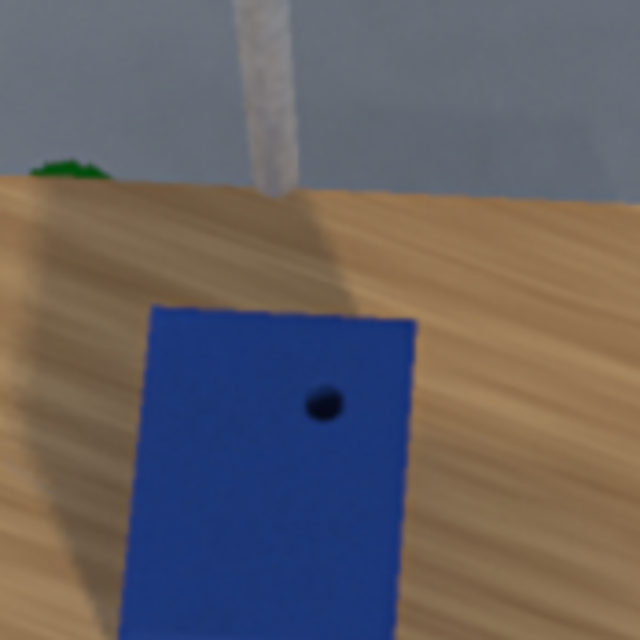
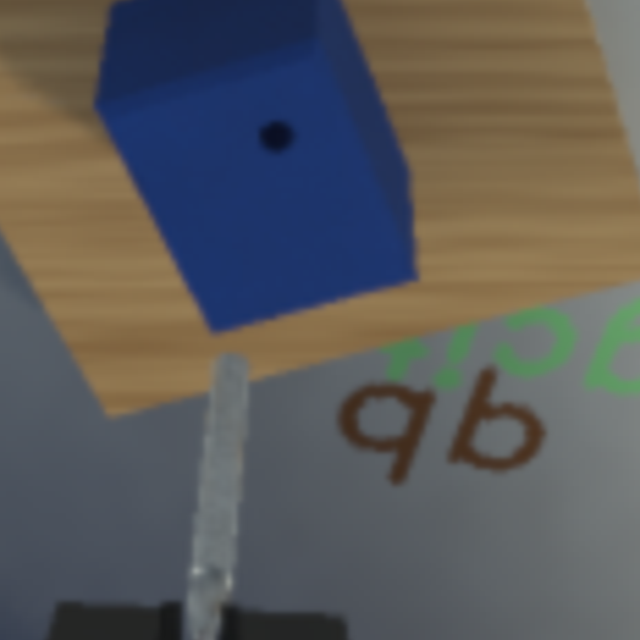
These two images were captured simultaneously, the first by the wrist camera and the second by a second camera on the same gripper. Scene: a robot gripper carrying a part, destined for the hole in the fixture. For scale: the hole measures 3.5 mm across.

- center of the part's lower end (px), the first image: (276, 179)
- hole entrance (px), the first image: (324, 402)
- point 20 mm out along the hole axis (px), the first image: (326, 281)
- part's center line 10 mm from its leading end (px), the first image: (268, 87)
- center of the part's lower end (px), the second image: (231, 363)
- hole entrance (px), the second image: (276, 137)
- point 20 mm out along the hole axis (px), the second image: (274, 265)
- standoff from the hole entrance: 32.4 mm
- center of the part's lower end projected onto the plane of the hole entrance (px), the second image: (241, 143)
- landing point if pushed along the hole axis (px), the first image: (283, 394)
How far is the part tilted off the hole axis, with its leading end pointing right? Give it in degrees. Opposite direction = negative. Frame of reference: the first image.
2
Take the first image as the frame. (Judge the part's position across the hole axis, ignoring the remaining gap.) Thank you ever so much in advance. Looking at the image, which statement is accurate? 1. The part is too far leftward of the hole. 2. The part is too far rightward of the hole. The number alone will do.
1
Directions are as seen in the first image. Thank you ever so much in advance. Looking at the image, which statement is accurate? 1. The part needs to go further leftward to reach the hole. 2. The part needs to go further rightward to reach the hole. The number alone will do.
2
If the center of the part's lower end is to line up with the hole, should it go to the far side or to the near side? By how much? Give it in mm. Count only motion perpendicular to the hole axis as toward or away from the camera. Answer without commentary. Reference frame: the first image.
0.8 mm to the near side
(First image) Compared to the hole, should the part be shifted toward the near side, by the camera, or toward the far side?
Toward the near side, 0.8 mm.
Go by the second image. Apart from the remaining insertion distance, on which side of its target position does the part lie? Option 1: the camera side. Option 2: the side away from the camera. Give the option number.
2
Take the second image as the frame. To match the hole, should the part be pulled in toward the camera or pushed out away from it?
Pulled in
